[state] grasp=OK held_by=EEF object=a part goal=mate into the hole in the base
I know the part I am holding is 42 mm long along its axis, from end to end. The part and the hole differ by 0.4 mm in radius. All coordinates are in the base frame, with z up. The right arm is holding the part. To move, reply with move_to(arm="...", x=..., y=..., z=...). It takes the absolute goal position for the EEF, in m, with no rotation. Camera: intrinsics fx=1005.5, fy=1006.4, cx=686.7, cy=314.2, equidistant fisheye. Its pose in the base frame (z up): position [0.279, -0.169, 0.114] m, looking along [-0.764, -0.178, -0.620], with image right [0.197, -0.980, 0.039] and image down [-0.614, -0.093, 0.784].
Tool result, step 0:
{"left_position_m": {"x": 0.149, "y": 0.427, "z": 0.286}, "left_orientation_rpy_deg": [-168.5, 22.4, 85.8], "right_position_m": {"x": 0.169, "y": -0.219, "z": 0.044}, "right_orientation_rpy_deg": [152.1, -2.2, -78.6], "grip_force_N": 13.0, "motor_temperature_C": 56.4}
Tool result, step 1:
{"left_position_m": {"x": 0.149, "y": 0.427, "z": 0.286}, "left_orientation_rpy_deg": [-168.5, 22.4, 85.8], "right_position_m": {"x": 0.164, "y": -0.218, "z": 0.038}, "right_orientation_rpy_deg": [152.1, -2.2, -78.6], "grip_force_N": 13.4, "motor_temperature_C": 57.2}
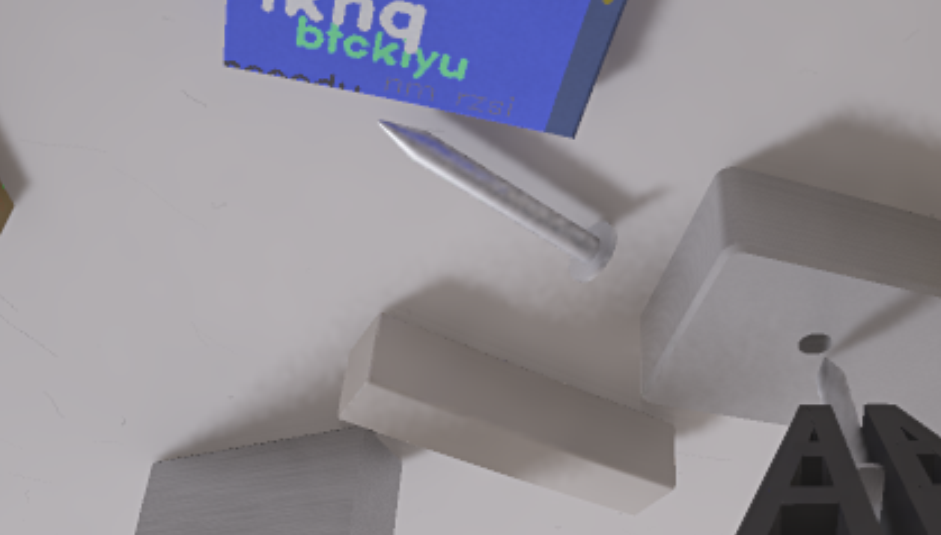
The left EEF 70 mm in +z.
move_to(arm="left", x=0.149, y=0.427, z=0.356)

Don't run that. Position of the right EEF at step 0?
{"x": 0.169, "y": -0.219, "z": 0.044}
